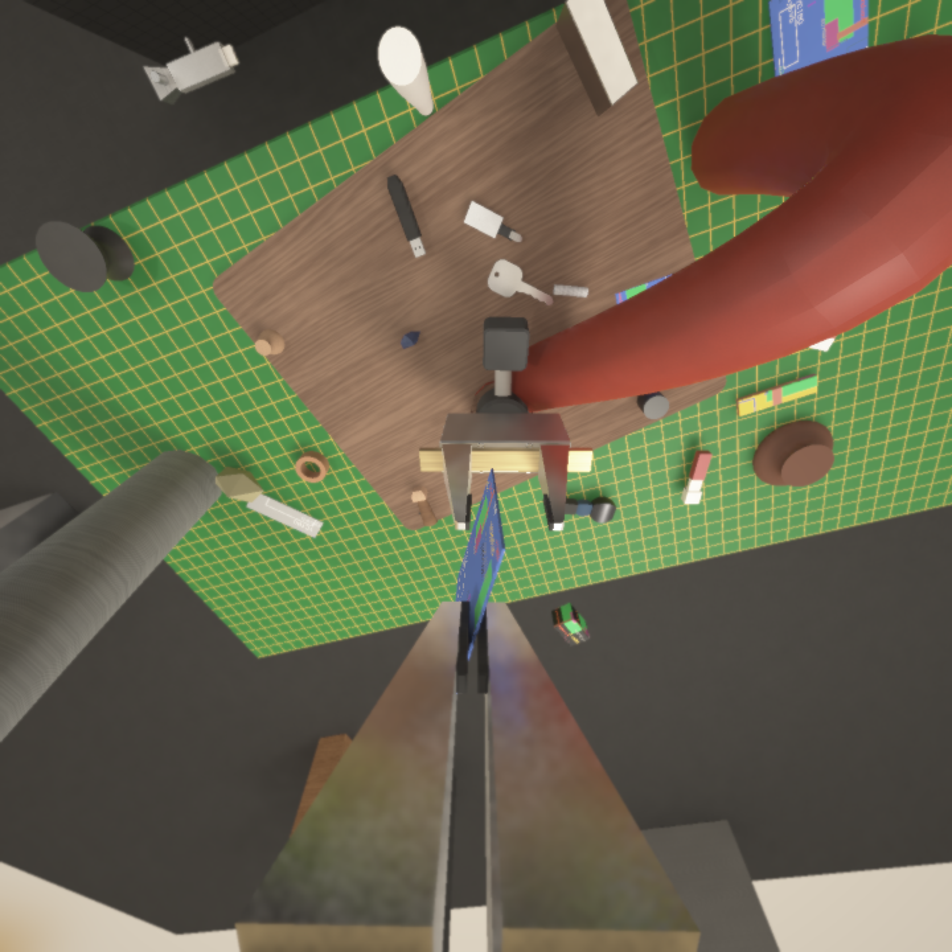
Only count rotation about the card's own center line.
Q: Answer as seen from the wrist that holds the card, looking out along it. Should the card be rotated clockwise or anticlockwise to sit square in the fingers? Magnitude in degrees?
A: Anticlockwise, 15°
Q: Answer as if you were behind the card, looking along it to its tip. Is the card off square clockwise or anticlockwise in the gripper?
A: Clockwise
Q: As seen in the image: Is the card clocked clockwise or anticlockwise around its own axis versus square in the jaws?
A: Clockwise
